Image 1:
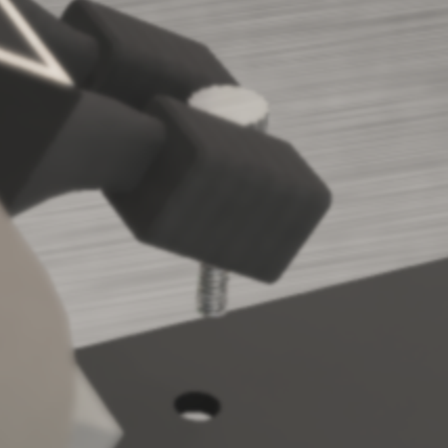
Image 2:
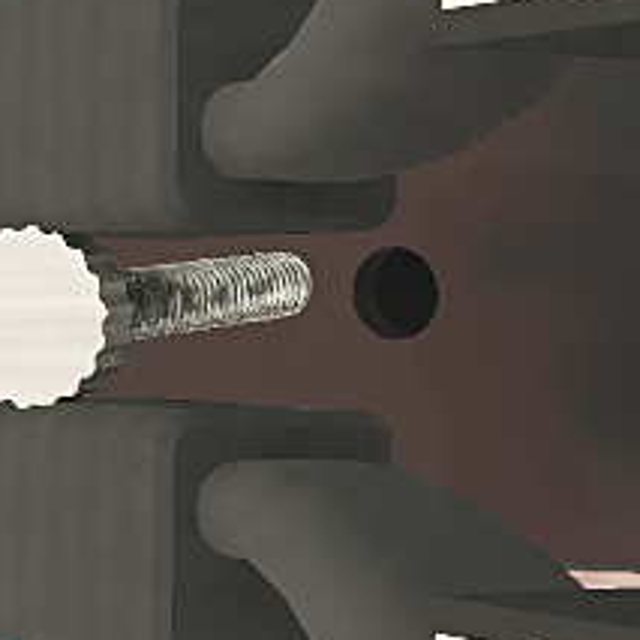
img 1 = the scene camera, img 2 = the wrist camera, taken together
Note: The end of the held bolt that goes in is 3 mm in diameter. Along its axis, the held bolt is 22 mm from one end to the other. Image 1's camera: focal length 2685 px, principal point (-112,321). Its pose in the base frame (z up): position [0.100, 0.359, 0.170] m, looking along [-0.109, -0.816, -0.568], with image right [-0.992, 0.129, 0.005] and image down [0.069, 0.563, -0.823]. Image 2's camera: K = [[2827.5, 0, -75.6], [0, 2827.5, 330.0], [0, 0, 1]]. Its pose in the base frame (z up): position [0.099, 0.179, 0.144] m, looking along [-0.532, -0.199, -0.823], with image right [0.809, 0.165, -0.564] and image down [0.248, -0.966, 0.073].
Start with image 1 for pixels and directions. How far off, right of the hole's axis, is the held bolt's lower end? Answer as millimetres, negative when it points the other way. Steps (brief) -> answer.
Leading end at (210,309), hole at (197,405)
Gap along the axis ≈ 12.0 mm
Pushed straight in, it lands at (201,412)
Its miss has a component of 4.8 px right
Scale that way ≈ 10.48 px/mm
Offset = 4.8 / 10.48 = 0.5 mm
Answer: 0.5
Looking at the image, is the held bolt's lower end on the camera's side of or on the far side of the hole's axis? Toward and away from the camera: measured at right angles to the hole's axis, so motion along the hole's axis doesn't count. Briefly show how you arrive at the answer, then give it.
Image 1: leading end at (210,309), hole at (197,405)
Image 2: leading end at (284,284), hole at (394,293)
Let g be the gap along the axis, d the offset away from image 1's camera, and s the offset to the right in image 1
s ≈ 0.5 mm
In image 1 it looks 9.1 mm out along the axis: 0.81 g + 0.59 d = 9.1
In image 2 it looks -1.1 mm across the axis (down is positive): 0.79 d - 0.61 s = -1.1
Solving: g = 12.0 mm, d = -1.0 mm
Answer: Camera's side
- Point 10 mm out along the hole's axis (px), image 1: (204,319)
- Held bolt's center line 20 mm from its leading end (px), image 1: (227,124)
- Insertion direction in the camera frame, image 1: [0.00, 0.82, 0.57]
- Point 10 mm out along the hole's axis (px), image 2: (302,306)
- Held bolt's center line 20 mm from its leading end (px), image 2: (52,314)
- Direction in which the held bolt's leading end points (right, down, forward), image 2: [0.56, -0.07, 0.82]
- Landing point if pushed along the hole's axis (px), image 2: (397,269)
